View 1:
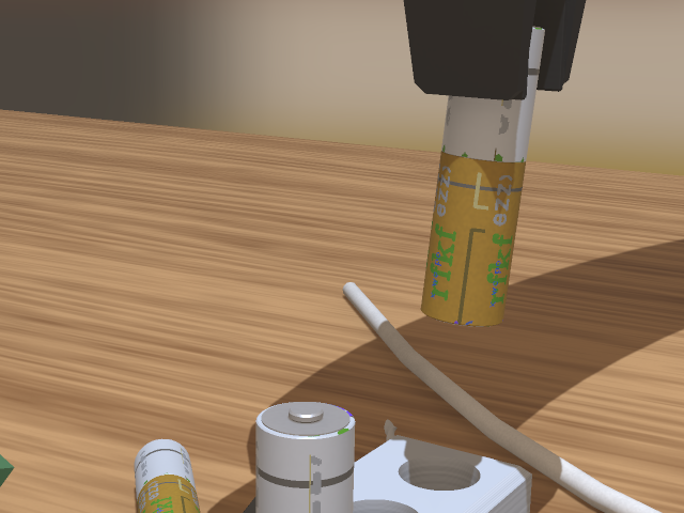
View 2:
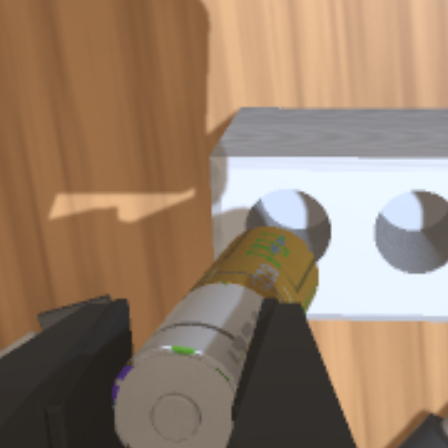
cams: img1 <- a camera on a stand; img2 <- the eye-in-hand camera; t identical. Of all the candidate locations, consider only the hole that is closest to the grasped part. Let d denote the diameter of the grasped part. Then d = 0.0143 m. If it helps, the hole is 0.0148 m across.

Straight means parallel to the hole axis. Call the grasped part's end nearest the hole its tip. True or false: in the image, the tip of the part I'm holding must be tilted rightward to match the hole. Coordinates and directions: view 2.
False

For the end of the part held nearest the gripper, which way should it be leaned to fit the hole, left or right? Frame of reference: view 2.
right

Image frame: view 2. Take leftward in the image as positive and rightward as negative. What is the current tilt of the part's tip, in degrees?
-5.6°

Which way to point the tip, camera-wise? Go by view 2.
Toward the camera.

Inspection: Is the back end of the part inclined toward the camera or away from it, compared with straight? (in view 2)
The back end is inclined 1.6° toward the camera.

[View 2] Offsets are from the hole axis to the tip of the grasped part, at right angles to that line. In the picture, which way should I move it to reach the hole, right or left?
right

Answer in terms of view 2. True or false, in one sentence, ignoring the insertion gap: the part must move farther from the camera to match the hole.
True, it must move farther from the camera.
